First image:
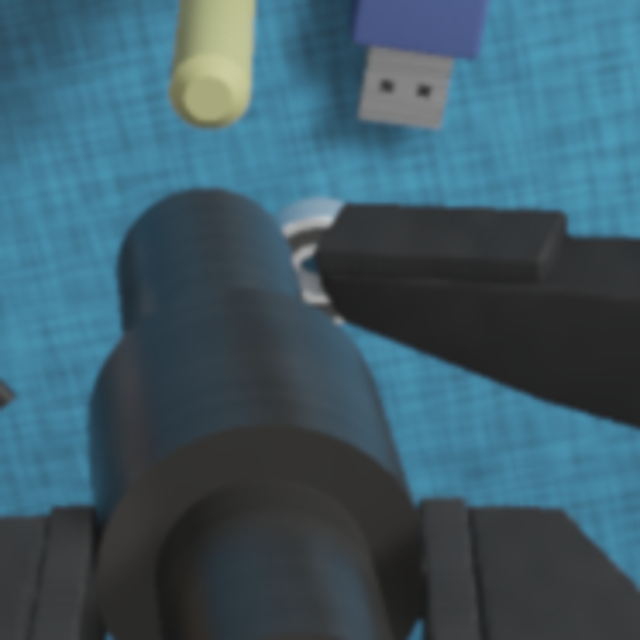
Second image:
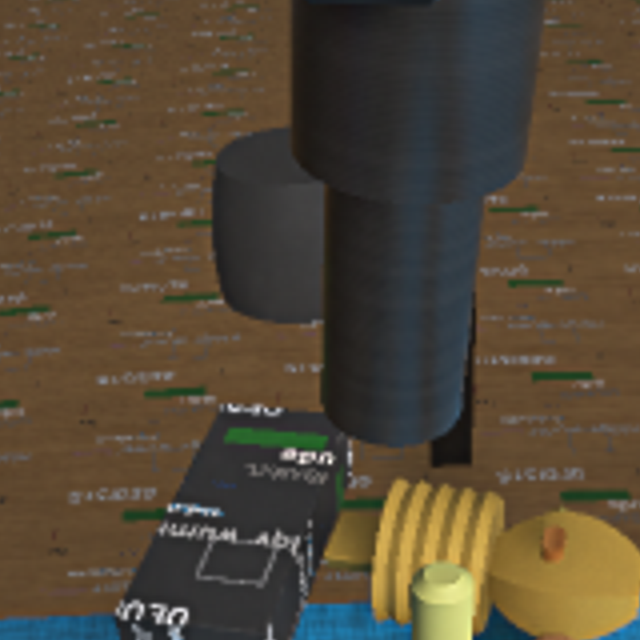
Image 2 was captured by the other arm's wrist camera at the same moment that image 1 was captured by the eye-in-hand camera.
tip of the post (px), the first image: (208, 98)
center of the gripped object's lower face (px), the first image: (203, 269)
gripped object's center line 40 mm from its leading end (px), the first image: (258, 550)
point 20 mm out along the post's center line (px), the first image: (198, 217)
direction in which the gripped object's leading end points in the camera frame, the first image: [-0.03, -0.35, 0.94]
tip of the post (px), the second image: (442, 573)
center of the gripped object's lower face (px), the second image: (390, 402)
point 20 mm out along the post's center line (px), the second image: (444, 390)
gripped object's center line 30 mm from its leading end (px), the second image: (413, 73)
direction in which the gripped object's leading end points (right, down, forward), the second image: [-0.03, 0.62, 0.78]
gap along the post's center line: 19 mm
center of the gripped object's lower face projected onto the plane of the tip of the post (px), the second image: (394, 570)
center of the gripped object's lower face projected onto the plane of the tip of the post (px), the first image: (212, 155)
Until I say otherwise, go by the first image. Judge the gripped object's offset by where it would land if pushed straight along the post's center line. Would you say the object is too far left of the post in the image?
No
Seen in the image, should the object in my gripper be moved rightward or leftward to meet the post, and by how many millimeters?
Leftward, 1 mm
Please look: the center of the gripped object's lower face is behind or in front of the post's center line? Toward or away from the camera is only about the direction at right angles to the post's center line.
behind
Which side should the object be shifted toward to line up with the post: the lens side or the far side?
the lens side
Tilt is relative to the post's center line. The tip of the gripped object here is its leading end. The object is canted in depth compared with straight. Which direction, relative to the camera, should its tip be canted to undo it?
Toward the camera
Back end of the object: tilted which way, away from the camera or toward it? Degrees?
Toward the camera, 6°
